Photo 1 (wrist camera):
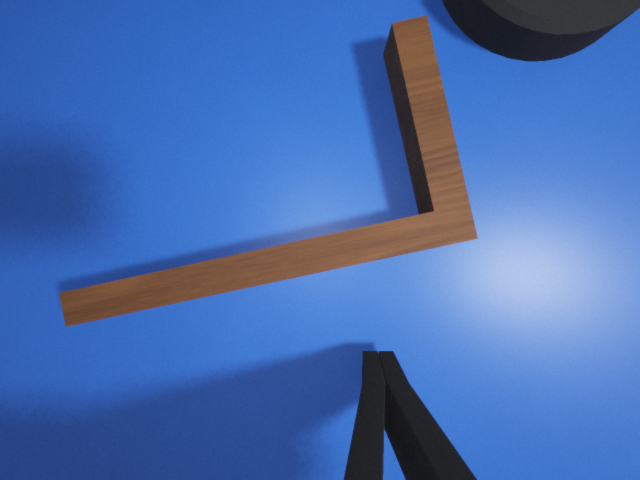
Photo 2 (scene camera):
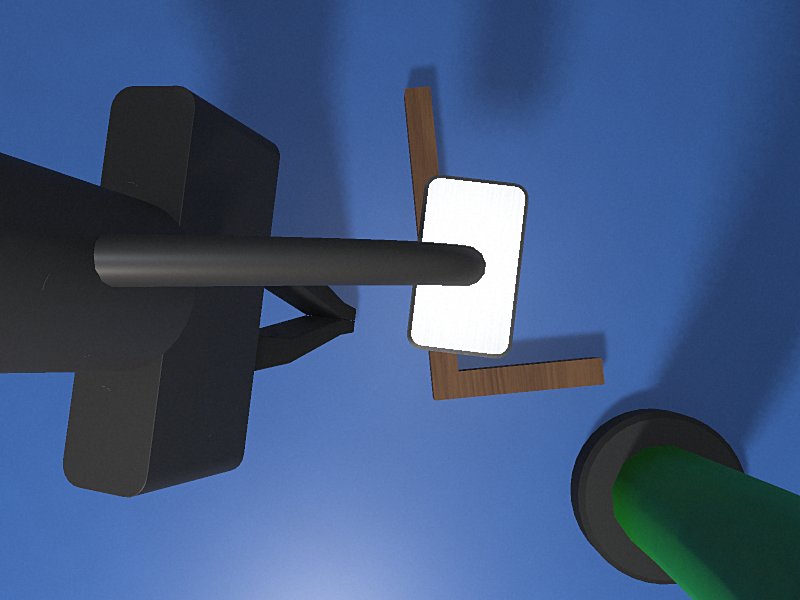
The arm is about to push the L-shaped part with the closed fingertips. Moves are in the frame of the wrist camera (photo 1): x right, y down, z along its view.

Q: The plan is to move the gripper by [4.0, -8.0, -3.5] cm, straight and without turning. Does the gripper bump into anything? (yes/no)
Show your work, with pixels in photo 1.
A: Path of the gripper's tip: [377, 372] to [525, 170]
Height above the table: 0.6 cm to 4.1 cm
Nothing is in the way.
Answer: no

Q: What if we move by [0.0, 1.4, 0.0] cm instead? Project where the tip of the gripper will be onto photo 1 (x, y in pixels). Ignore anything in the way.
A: [377, 404]
